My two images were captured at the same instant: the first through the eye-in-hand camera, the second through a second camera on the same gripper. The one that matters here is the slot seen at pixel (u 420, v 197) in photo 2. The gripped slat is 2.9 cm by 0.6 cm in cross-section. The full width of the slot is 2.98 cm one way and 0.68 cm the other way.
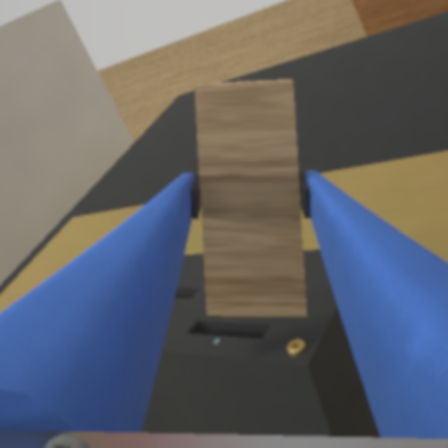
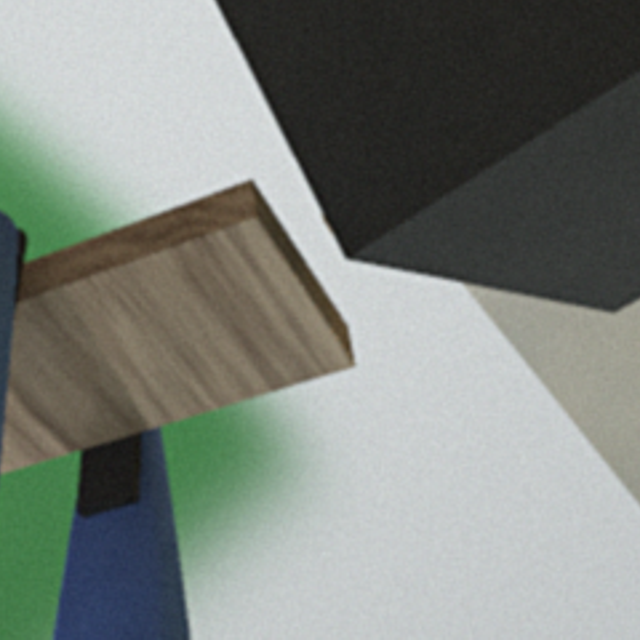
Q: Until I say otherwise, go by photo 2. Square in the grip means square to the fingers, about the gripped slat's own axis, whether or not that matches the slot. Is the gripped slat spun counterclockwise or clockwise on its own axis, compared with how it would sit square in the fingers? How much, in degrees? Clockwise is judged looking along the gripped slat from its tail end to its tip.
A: clockwise, 3°
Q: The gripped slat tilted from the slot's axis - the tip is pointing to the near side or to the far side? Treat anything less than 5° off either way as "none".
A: far side
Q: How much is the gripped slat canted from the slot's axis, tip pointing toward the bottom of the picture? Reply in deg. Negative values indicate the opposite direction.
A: 13
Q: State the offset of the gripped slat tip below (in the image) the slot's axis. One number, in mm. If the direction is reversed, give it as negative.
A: 0.5
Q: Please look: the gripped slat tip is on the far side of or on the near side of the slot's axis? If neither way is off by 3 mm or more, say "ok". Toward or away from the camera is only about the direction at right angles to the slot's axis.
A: near side
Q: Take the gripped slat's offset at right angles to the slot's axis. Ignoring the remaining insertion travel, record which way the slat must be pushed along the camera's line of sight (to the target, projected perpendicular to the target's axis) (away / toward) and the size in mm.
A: Away, 20.8 mm
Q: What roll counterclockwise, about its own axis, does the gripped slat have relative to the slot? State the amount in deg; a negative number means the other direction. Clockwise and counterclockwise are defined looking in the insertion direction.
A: 28
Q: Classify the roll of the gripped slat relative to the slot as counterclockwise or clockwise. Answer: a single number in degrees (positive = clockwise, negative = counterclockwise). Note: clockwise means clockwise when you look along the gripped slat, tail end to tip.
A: -28
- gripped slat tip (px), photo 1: x=256, y=311
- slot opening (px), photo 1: x=227, y=327
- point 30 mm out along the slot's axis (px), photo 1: x=197, y=241
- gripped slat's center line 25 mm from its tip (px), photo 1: x=251, y=225
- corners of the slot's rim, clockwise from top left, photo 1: x=198, y=319, x=270, y=323, x=261, y=337, x=187, y=332
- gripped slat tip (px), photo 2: x=306, y=276
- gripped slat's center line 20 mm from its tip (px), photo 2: x=157, y=326
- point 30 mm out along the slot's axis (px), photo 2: x=250, y=307
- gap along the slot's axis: 11.2 mm
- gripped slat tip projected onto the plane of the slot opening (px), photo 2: x=383, y=226
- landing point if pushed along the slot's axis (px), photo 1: x=269, y=347
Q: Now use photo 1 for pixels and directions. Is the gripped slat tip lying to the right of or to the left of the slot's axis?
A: right
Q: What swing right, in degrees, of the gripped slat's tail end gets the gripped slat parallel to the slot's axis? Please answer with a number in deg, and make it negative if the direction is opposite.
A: -16
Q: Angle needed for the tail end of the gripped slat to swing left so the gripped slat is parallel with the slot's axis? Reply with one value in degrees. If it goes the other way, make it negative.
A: 16
